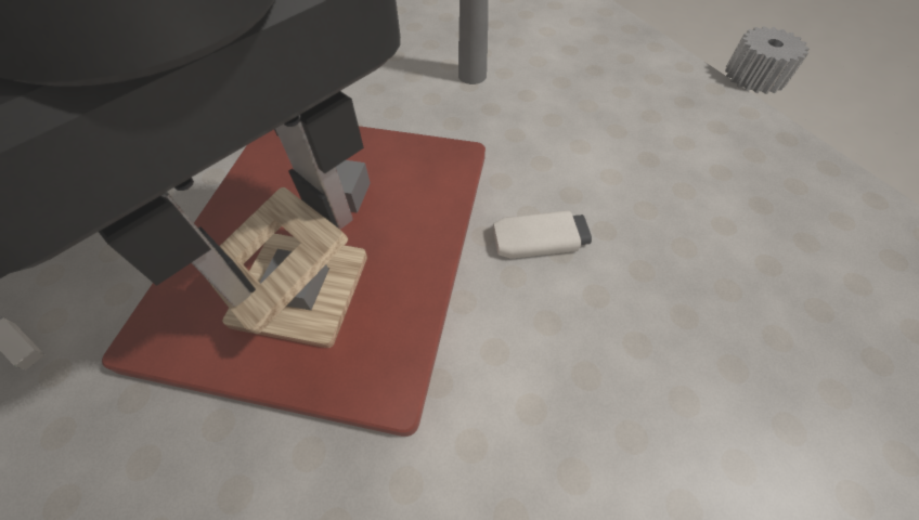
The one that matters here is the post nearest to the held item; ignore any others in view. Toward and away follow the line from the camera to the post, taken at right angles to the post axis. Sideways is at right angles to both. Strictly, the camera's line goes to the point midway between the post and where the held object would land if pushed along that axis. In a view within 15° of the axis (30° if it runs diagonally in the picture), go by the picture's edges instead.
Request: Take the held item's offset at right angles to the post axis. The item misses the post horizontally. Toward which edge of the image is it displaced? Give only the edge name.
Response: left

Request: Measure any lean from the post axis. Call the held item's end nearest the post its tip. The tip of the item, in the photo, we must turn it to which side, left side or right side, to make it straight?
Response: left

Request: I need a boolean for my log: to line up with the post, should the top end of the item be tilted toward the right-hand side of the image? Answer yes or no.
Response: yes

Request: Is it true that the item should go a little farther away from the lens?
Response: No

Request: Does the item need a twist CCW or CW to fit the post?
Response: It needs a 31° twist CCW.

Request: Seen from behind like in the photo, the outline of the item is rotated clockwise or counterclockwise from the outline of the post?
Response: clockwise

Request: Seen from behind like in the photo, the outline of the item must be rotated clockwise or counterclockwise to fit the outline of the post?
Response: counterclockwise
